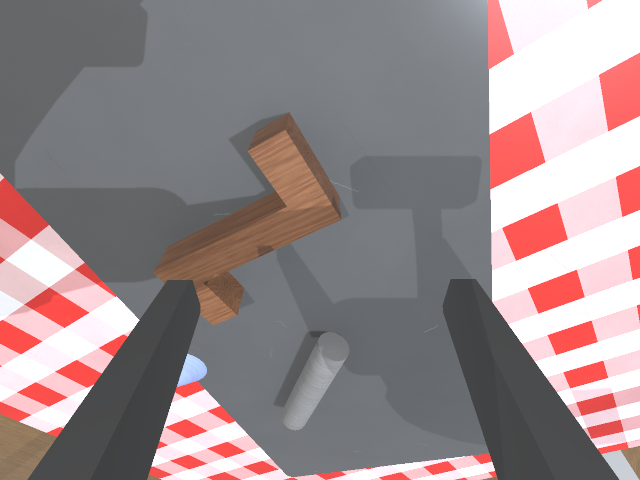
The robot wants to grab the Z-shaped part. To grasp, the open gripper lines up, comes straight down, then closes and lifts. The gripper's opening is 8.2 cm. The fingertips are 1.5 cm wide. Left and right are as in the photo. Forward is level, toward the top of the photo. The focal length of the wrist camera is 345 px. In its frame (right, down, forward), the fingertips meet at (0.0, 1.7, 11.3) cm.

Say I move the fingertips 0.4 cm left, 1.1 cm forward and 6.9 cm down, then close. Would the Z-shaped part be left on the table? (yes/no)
no

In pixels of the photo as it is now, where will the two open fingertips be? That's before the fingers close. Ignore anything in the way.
(225, 169) and (400, 168)

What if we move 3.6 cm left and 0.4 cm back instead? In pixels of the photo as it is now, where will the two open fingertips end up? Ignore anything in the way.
(93, 301) and (337, 300)

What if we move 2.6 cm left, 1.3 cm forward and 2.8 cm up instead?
(43, 337) and (383, 336)

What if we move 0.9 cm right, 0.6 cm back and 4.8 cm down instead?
(250, 225) and (433, 225)

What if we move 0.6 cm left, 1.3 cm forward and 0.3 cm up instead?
(163, 270) and (437, 269)
